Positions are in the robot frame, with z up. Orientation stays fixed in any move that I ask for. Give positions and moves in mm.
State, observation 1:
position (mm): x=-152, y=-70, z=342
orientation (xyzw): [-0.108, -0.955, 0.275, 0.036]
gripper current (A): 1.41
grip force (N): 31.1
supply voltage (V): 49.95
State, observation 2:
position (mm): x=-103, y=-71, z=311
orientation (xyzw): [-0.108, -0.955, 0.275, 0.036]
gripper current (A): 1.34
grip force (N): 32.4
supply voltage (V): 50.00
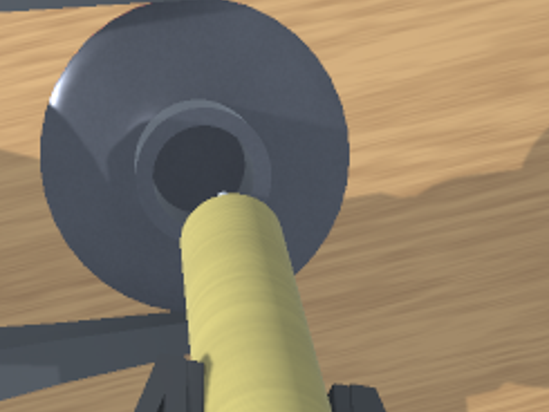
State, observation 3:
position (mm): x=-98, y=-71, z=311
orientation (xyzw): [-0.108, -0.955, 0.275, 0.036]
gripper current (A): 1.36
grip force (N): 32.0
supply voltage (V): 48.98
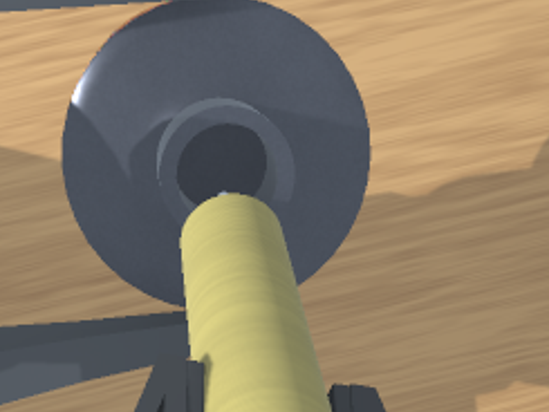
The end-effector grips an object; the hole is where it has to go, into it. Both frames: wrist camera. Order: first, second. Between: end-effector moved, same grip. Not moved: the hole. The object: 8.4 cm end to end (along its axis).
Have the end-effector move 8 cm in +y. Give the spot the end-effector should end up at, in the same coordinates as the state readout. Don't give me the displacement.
x=-98, y=9, z=311

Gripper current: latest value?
1.36 A
